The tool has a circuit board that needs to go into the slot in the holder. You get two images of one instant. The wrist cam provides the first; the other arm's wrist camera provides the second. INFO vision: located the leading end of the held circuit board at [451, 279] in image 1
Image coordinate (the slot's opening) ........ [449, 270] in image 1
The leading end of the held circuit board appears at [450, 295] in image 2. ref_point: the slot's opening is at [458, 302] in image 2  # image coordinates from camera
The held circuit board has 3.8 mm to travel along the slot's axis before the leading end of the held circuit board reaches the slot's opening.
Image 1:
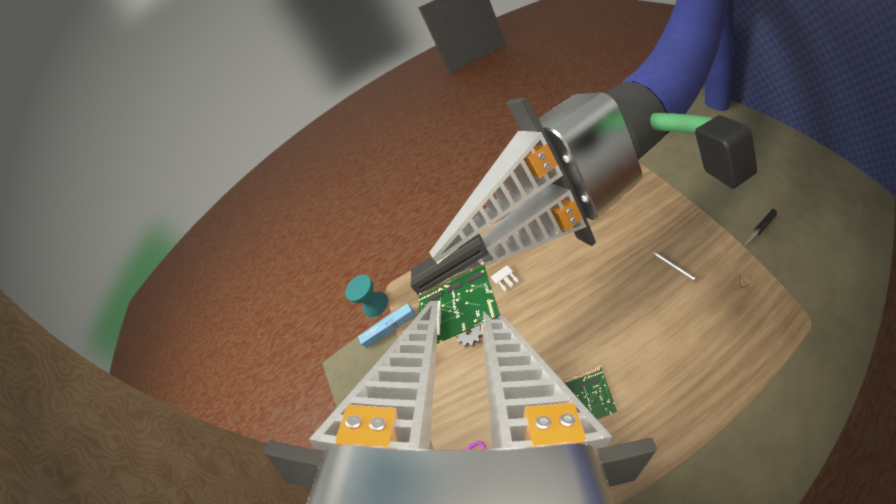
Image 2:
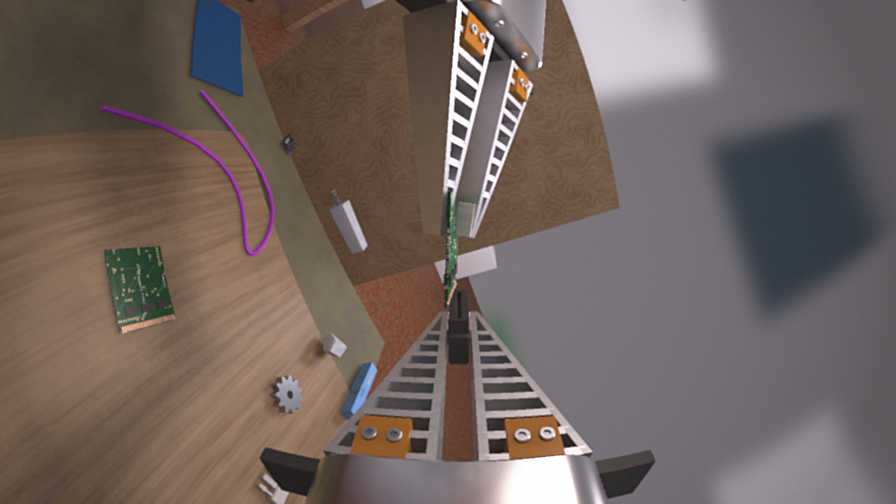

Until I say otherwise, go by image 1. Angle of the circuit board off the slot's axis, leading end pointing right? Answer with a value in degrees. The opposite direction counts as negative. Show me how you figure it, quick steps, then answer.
Leading end at [451, 279]
50 mm back along its center line: [457, 327]
If it were straight, that would be at [460, 329]
The difference has a component of 2.7 px left
At about 1.86 px/mm, that's 2.7 / 1.86 = 1.5 mm
Its back end leans asin(1.5 / 50) = 2° that way, so its leading end points right
So: +2
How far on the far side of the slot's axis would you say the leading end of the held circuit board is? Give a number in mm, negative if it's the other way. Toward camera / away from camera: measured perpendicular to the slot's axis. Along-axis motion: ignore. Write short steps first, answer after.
Image 1: leading end at [451, 279], slot at [449, 270]
Image 2: leading end at [450, 295], slot at [458, 302]
Let g be the gap along the axis, d the offset away from image 1's camera, and s the offset to the right in image 1
s ≈ 0.2 mm
In image 1 it looks 6.0 mm out along the axis: 0.53 g + 0.85 d = 6.0
In image 2 it looks 4.2 mm out along the axis: 0.96 g + 0.12 d - 0.27 s = 4.2
Solving: g = 3.8 mm, d = 4.7 mm
So: +4.7
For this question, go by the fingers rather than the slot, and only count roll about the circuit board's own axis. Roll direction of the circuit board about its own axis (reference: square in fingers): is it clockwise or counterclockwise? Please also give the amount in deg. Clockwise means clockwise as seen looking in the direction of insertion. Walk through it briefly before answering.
Across its leading end, its midline runs from [420, 294] to [483, 263]
Square in the fingers, that would run from [415, 281] to [486, 277]
So it's rolled about 27° counterclockwise
So: 27 degrees counterclockwise
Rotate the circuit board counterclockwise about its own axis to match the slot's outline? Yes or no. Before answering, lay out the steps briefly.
Across its leading end, its midline runs from [420, 294] to [483, 263]
Matched to the slot, that would run from [421, 296] to [481, 261]
So it's rolled about 5° clockwise
So: yes
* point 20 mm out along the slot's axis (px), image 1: [452, 287]
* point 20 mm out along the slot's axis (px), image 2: [458, 267]
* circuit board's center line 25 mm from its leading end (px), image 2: [452, 250]
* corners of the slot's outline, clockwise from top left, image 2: [457, 291], [460, 291], [460, 317], [456, 317]
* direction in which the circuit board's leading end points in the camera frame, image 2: [-0.03, 0.99, 0.13]
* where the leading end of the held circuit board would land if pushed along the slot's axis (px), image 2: [450, 301]
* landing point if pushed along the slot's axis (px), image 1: [450, 276]
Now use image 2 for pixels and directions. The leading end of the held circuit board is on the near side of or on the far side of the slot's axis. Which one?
far side
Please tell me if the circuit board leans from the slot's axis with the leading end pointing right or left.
left
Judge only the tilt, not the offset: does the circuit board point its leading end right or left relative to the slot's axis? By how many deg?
2 degrees left
